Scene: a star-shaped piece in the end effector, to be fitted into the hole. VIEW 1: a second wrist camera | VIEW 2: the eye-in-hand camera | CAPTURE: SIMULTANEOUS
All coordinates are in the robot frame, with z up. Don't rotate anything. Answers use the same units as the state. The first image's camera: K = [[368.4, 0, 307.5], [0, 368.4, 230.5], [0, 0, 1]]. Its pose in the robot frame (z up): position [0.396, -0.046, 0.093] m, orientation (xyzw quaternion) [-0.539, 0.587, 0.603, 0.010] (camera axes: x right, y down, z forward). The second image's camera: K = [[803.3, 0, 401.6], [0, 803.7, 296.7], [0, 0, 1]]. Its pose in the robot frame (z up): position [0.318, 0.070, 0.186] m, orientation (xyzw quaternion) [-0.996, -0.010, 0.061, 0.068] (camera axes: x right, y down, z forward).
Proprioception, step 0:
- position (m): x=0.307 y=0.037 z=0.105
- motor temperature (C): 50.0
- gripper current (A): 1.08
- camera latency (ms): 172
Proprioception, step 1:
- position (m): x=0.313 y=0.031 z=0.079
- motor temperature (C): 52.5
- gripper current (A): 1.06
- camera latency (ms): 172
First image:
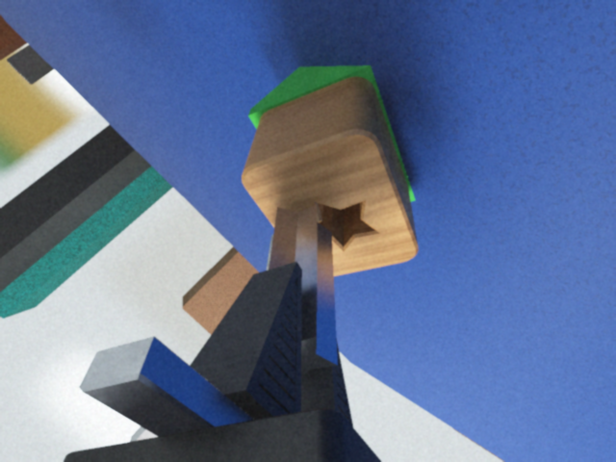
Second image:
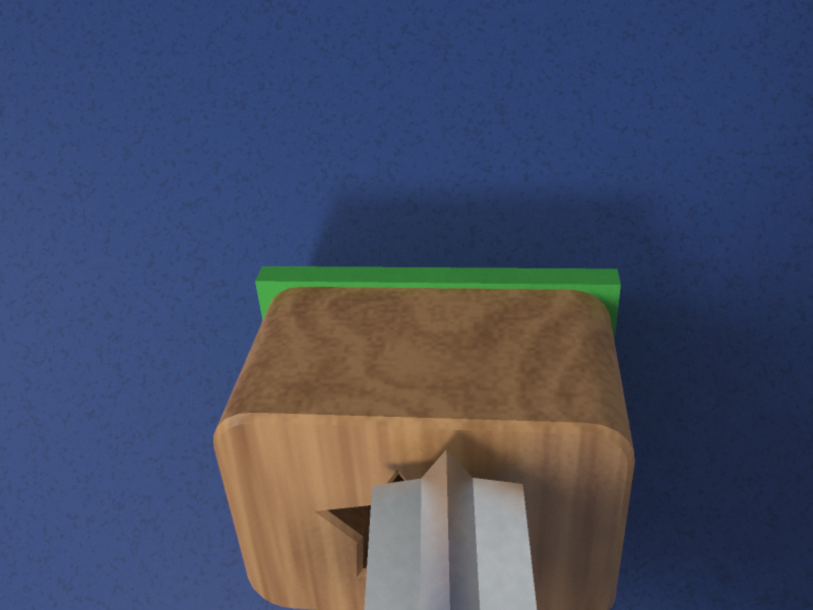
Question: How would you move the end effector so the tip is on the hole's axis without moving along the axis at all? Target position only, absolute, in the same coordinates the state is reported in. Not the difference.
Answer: x=0.305 y=0.021 z=0.070
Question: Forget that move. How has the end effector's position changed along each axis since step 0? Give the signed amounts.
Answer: x=0.006 y=-0.006 z=-0.026
